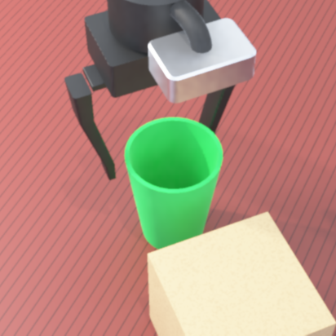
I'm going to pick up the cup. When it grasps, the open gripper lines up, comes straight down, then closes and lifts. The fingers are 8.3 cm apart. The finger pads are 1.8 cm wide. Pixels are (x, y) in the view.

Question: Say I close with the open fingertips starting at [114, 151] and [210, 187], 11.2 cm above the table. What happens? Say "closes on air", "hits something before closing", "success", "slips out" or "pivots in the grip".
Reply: closes on air
